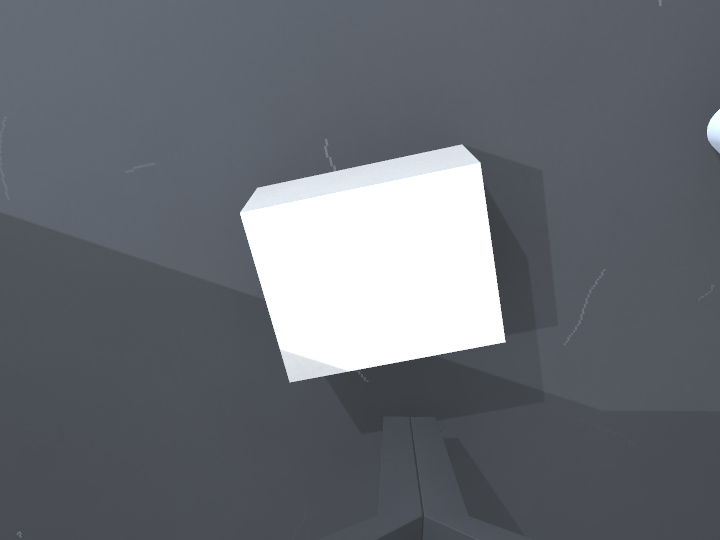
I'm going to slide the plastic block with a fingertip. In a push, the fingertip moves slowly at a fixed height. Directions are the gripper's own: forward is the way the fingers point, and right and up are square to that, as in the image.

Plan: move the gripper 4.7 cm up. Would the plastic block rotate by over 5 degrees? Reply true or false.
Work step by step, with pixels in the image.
The push goes from (408, 454) to (417, 238).
In the image, it goes mostly up.
The center of mass is at (376, 262).
The push's line passes right of the center of mass.
Pushing up, right of the center of mass, turns it counterclockwise.
Answer: true
